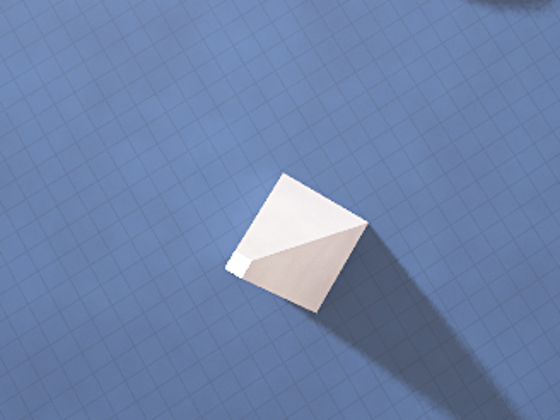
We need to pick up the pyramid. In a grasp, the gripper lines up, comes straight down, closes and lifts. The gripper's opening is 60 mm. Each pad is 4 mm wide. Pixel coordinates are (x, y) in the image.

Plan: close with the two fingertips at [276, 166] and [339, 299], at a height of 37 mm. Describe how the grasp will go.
A finger catches its edge, and pushes it aside.
